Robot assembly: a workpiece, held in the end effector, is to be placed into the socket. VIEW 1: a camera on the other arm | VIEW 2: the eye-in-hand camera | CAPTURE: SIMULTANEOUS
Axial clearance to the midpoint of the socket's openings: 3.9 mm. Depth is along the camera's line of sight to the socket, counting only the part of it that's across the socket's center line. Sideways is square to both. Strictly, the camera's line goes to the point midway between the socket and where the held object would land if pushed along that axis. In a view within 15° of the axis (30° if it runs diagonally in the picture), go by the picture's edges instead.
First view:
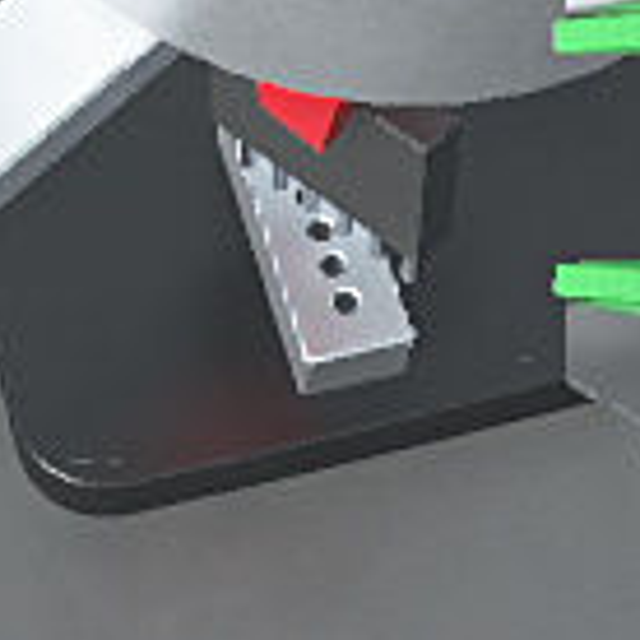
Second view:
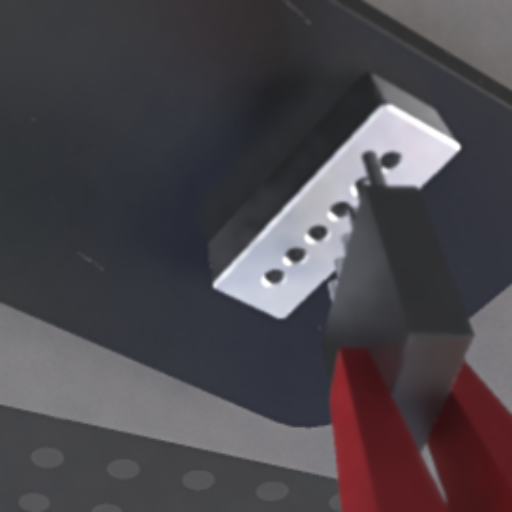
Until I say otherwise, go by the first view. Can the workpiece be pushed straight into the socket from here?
No. Swing the workpiece's back end 4° right and 6° toward the camera, pivoting on its leading end. Turn it 32° clockwise, as seen from its back end. Move the workpiece 2 mm left and 3 mm away from the camera. Then push it straight in.
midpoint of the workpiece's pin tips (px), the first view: [328, 218]
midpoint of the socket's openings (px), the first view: [314, 211]
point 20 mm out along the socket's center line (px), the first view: [327, 120]
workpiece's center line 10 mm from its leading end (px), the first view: [329, 165]
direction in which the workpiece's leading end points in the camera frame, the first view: [0.05, 0.68, 0.73]
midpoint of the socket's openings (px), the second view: [329, 222]
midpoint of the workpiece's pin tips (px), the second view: [351, 224]
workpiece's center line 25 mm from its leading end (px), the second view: [398, 395]
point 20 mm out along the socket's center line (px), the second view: [371, 334]
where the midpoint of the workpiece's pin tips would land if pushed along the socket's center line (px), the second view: [343, 205]
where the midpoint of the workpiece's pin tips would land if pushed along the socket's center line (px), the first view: [325, 234]
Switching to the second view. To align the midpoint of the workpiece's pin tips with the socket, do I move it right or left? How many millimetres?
left, 3 mm
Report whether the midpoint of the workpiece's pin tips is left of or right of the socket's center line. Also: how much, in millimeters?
right, 3 mm
